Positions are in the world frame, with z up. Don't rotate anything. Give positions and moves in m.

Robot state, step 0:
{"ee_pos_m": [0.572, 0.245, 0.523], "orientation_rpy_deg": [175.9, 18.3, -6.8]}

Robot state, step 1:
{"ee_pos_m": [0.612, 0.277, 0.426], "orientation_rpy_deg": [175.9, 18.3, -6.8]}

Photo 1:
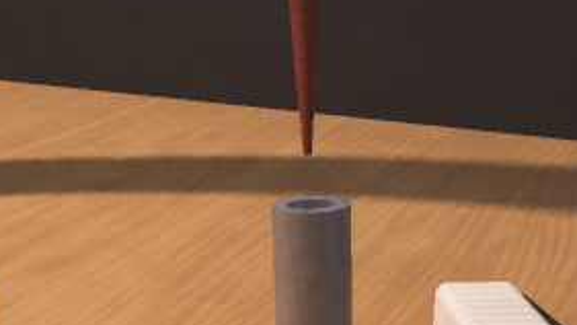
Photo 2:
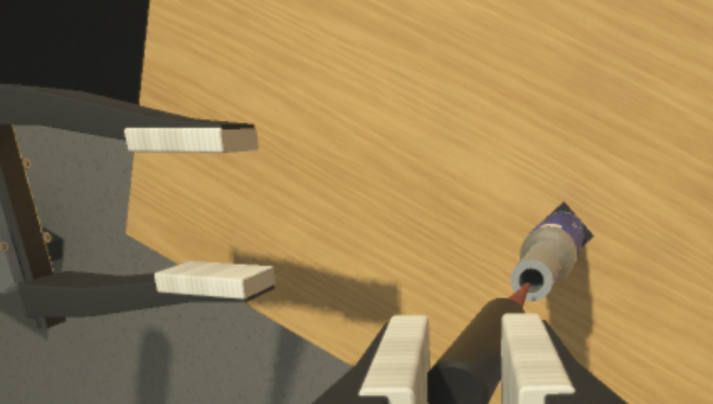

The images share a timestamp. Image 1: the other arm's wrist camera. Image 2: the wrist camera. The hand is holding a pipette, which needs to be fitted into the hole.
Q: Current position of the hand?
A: [0.612, 0.277, 0.426]
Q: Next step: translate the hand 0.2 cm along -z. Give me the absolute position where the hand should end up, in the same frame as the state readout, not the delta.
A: [0.612, 0.277, 0.424]
